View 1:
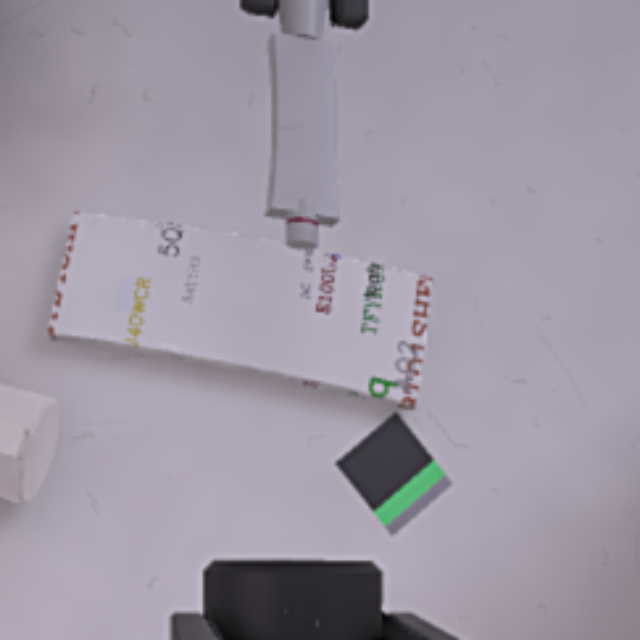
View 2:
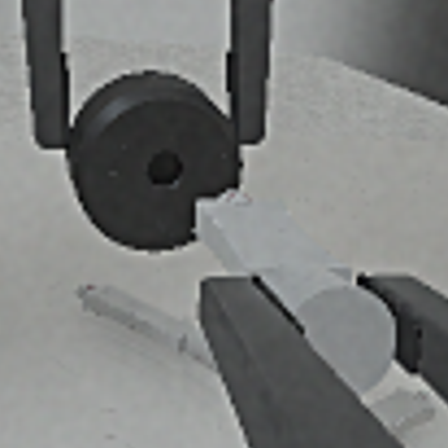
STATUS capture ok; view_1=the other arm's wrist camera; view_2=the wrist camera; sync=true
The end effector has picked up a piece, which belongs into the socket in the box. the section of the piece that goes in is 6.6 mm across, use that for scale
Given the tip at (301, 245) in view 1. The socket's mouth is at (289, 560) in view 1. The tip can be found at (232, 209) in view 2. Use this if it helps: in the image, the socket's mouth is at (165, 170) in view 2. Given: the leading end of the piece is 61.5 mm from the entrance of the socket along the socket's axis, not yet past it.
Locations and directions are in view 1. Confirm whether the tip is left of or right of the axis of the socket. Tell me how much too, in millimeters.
5 mm right

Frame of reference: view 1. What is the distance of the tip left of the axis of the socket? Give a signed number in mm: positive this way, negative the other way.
-5

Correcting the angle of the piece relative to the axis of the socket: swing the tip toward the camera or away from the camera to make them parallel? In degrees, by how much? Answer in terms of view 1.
6° toward

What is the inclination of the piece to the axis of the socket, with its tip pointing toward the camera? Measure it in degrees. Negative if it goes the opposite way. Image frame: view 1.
-6

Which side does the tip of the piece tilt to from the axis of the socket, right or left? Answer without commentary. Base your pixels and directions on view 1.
Left

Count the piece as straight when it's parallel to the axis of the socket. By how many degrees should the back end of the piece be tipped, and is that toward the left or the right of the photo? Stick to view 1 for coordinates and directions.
6°, toward the left.

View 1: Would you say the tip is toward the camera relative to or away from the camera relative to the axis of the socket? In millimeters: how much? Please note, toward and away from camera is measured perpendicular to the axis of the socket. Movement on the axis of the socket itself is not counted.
12 mm toward

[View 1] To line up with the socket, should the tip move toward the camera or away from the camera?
Away

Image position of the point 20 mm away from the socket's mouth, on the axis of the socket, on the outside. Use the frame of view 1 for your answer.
(287, 460)

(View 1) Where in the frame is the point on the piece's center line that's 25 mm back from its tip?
(303, 133)

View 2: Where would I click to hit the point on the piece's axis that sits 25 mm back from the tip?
(262, 246)

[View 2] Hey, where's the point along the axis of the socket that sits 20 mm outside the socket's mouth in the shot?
(185, 201)

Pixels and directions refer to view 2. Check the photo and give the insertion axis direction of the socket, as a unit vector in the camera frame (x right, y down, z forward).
[-0.04, -0.41, 0.91]

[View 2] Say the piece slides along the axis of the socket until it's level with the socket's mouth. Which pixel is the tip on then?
(160, 111)

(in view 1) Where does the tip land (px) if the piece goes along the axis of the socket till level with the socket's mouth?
(316, 560)
